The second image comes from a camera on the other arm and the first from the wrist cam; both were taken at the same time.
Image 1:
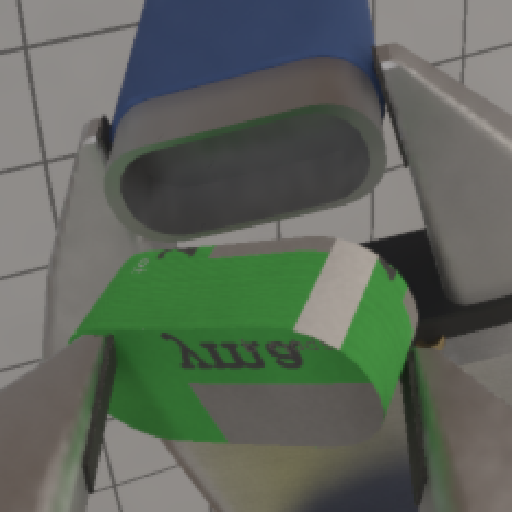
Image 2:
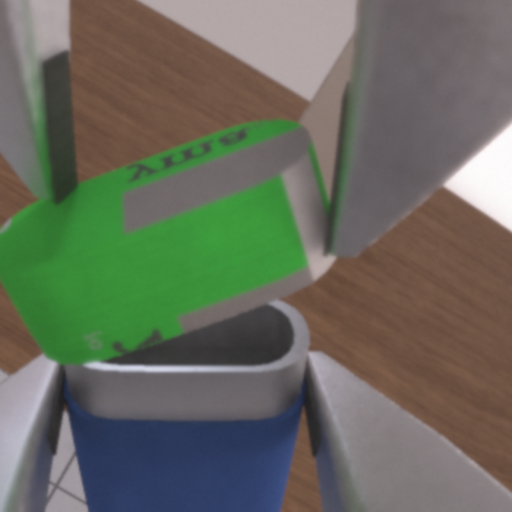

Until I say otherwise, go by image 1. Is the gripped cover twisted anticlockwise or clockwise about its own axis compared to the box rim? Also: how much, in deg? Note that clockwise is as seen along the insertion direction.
anticlockwise, 8 degrees

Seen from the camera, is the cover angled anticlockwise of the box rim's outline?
Yes

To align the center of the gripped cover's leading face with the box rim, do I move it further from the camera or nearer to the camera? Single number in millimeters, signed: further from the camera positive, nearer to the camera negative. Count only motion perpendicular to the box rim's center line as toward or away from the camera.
-8

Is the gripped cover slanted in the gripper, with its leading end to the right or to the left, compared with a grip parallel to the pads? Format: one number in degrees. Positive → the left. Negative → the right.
-20

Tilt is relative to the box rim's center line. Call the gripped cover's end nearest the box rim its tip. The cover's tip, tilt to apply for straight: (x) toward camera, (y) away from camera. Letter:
y

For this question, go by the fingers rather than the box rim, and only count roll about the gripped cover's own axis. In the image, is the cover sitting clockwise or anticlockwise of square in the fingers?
anticlockwise

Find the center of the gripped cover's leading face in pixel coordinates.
[259, 303]

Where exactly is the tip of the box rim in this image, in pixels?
[242, 177]

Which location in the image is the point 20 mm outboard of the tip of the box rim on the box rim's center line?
[237, 284]

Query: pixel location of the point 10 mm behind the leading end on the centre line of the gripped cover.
[228, 360]

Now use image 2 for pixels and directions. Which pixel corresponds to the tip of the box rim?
[185, 331]

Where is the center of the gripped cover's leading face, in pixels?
[185, 286]

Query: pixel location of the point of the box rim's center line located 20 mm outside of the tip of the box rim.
[185, 224]

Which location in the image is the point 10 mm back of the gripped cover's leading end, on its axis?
[158, 222]

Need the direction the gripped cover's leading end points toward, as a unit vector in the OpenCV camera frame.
[0.33, 0.88, 0.34]

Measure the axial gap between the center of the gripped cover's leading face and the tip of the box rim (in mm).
16 mm

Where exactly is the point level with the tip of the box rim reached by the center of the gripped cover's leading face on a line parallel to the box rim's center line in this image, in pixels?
[184, 369]

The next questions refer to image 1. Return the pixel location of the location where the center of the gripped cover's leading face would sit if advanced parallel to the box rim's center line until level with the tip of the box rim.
[261, 221]
